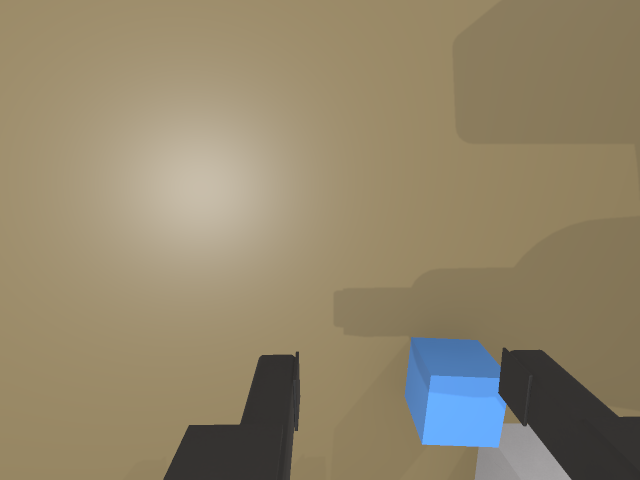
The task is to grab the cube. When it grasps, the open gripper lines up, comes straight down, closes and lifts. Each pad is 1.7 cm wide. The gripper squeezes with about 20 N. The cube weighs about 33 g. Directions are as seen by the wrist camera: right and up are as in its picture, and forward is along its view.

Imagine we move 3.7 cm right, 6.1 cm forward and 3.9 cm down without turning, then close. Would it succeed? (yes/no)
yes
